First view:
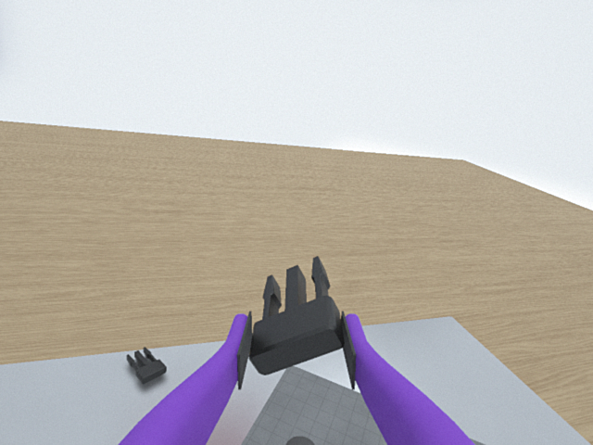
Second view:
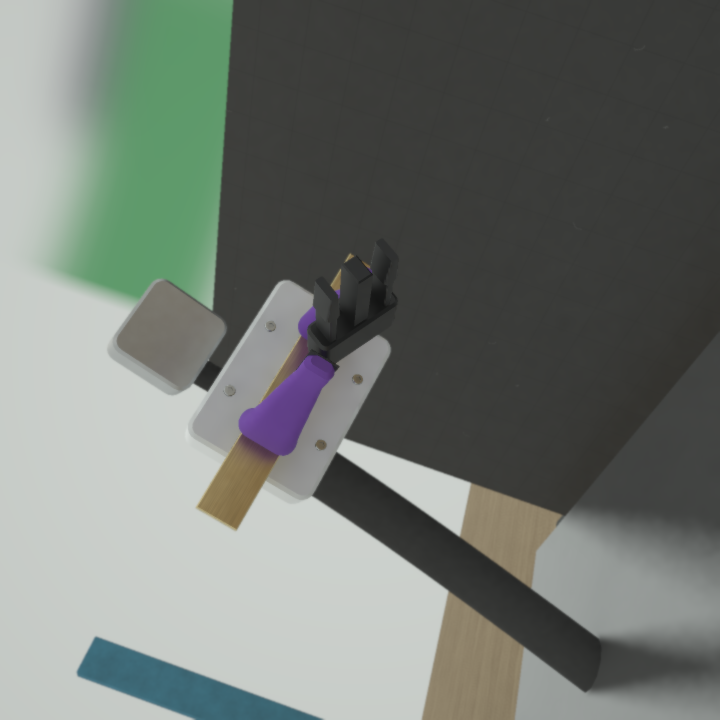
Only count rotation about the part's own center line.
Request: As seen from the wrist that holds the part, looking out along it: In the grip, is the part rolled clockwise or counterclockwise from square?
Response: counterclockwise
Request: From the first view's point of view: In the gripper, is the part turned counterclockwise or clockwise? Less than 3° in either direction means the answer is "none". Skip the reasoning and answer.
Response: counterclockwise
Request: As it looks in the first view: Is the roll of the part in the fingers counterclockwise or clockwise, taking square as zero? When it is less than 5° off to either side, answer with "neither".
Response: counterclockwise
